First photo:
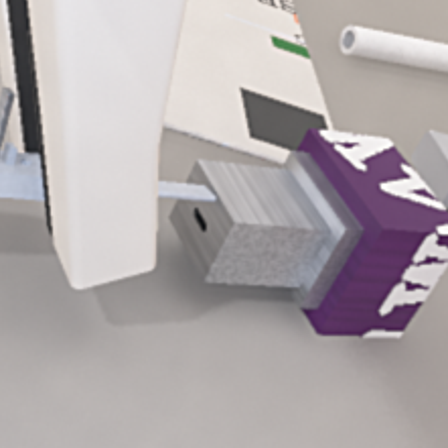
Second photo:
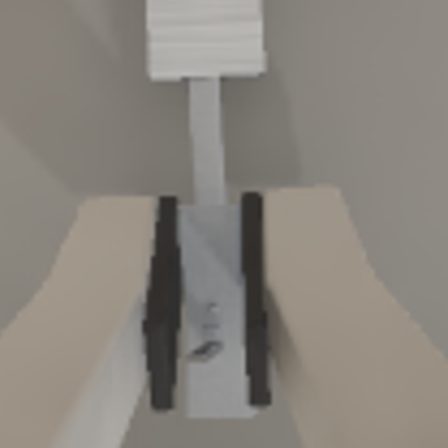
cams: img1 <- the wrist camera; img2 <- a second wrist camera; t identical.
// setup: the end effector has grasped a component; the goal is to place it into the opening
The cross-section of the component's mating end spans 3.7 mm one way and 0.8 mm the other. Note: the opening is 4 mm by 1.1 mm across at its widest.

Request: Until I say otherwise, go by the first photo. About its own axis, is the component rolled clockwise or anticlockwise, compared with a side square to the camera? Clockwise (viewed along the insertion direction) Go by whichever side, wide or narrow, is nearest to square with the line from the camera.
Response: clockwise

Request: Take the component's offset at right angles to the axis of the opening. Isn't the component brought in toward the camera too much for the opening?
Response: Yes

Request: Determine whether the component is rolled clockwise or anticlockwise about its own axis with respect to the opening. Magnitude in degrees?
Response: Hard to tell from this view: probably between 10.0° clockwise and 23.0° anticlockwise. I'd look again from closer, or from another side.

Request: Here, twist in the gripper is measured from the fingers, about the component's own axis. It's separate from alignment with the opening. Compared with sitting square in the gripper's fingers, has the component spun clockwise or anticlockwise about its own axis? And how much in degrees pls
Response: Hard to tell from this view: probably between 14.0° clockwise and 19.0° anticlockwise. A closer look or another angle would help.
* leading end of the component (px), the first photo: (209, 193)
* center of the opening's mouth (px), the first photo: (200, 219)
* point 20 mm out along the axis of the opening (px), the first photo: (64, 208)
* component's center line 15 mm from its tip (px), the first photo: (109, 183)
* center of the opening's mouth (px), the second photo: (209, 78)
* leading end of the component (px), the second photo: (203, 78)
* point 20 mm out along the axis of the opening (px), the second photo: (218, 243)
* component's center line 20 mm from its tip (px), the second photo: (213, 248)
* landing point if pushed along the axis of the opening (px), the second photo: (203, 77)
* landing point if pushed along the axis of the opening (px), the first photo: (210, 193)
